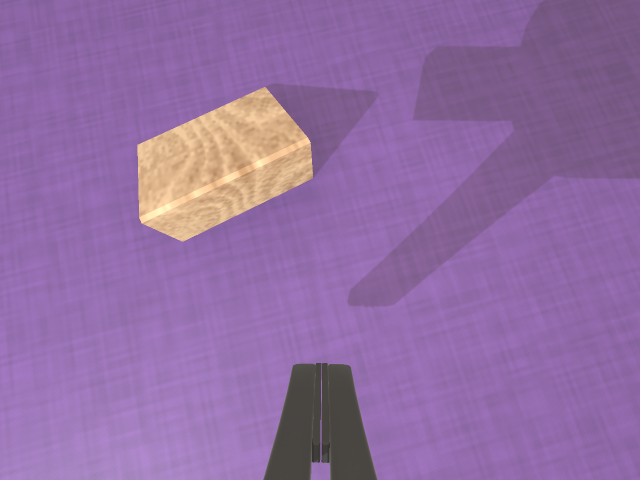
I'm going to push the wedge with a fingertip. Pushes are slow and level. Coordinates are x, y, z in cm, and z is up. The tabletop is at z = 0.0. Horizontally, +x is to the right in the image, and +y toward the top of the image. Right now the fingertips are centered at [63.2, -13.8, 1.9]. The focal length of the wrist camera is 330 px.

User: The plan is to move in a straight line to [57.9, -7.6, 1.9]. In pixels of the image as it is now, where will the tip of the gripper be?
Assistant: [162, 173]

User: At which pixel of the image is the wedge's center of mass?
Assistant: [225, 164]

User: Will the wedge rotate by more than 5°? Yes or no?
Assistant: Yes

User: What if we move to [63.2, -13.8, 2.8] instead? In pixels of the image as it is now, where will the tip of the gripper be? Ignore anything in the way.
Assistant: [321, 376]
